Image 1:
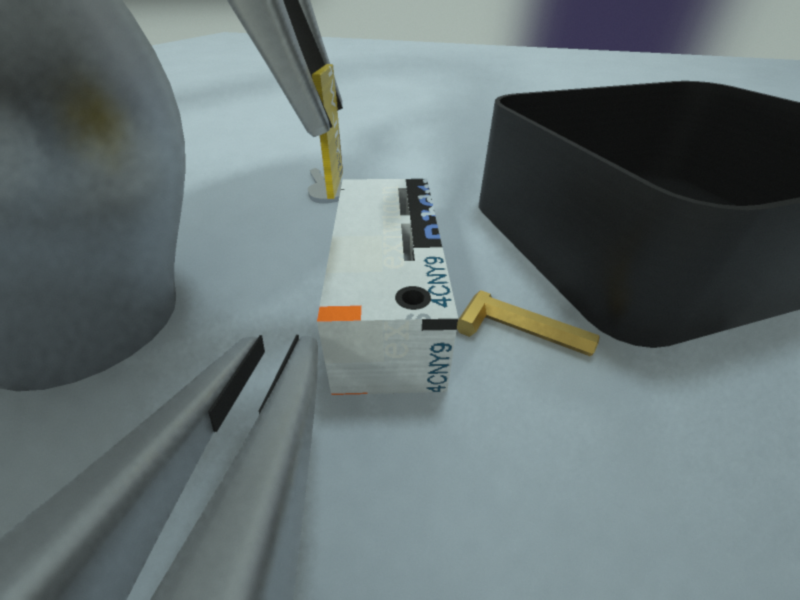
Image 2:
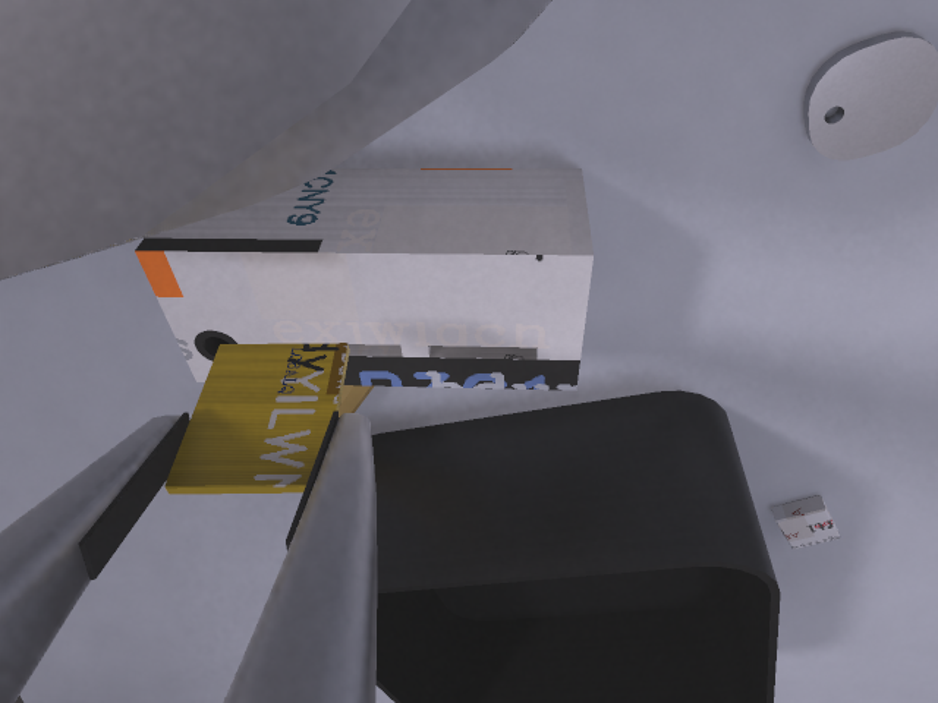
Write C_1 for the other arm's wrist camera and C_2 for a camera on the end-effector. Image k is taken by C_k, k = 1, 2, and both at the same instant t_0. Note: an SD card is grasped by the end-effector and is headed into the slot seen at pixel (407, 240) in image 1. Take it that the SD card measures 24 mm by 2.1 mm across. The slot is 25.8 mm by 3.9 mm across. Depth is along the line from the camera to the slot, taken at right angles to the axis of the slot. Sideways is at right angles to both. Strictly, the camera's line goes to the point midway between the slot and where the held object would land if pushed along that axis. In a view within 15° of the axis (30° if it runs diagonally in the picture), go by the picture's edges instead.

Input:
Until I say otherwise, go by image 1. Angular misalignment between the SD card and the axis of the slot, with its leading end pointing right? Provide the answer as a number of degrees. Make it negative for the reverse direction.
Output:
0

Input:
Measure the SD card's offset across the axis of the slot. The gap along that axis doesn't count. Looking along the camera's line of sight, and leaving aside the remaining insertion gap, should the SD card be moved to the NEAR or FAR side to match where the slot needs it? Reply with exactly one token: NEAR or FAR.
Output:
FAR

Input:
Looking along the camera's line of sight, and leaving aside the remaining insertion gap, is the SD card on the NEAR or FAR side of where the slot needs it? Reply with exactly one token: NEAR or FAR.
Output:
NEAR

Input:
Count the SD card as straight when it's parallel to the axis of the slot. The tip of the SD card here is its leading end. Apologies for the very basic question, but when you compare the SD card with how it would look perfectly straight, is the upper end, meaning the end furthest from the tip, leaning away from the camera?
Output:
Yes

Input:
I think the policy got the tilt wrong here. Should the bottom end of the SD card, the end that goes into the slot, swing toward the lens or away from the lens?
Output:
away
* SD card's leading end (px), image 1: (335, 184)
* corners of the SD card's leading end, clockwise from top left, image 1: (337, 172), (343, 172), (334, 199), (327, 199)
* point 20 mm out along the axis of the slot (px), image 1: (408, 190)
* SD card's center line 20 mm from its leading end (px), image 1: (328, 117)
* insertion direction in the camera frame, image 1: [-0.01, 0.75, 0.66]
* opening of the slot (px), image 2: (348, 350)
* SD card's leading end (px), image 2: (285, 346)
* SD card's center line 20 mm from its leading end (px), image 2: (262, 429)
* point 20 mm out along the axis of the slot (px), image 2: (330, 413)
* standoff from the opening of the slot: 2.39 cm
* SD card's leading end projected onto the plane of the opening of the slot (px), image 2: (314, 270)
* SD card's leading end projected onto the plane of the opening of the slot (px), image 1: (343, 247)

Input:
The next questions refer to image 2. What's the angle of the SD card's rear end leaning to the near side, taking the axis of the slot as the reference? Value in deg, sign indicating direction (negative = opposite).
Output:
2
